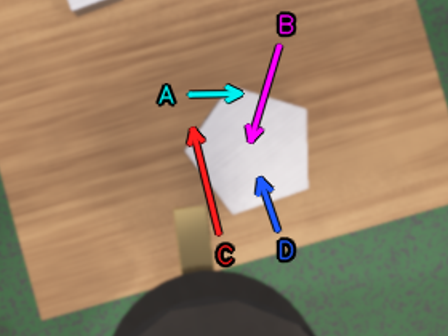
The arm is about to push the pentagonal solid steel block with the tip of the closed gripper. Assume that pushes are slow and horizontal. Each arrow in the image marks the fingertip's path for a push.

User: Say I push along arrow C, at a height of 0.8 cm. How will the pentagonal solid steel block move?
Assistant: It slides, and turns clockwise by about 20° (seen from above).
